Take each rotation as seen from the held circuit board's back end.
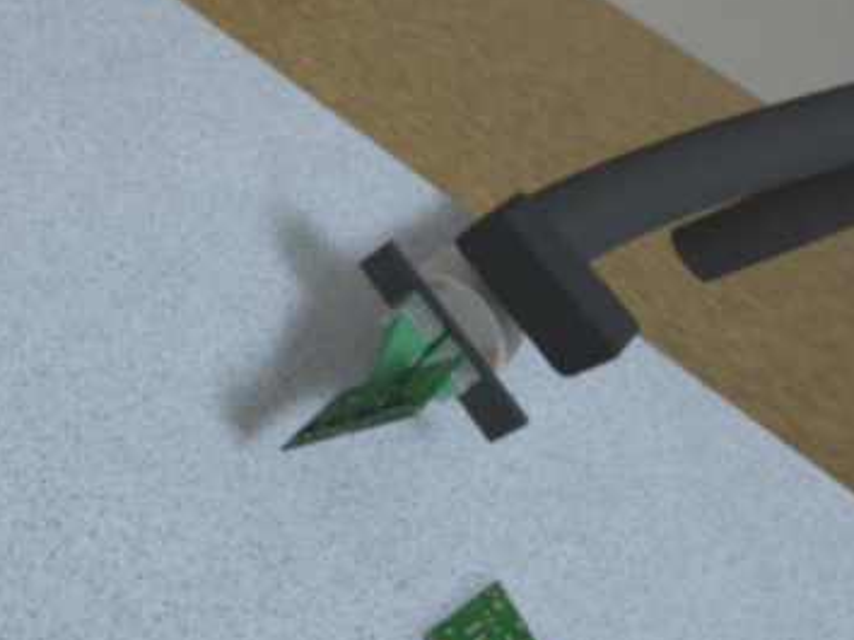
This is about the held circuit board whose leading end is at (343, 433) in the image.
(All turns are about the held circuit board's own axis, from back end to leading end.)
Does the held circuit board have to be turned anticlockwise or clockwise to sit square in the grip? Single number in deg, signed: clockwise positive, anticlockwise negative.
11
